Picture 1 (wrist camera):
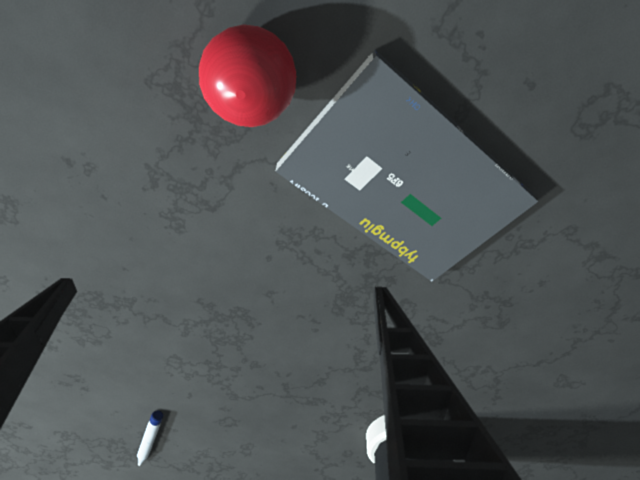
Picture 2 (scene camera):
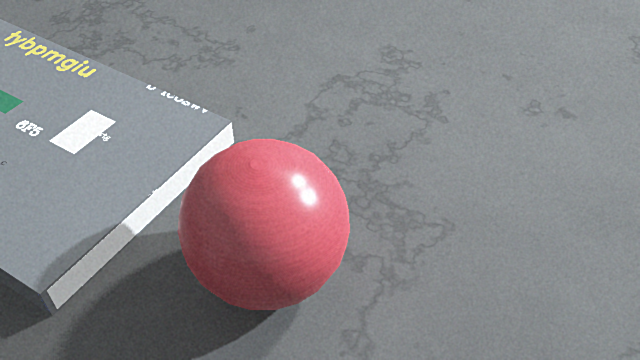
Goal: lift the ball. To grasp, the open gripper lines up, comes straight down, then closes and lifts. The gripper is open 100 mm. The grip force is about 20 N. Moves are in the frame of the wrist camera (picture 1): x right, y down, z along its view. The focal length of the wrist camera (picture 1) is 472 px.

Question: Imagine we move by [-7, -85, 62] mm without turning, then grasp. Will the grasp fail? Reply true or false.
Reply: true

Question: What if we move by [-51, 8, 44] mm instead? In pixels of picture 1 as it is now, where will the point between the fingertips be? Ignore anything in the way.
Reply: [124, 296]

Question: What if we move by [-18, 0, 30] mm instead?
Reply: [192, 281]

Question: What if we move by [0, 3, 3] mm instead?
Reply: [225, 297]

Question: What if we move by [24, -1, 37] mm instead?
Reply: [299, 277]

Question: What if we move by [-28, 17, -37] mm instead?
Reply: [86, 369]

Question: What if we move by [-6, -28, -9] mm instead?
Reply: [200, 202]

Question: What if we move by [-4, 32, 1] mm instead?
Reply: [211, 383]
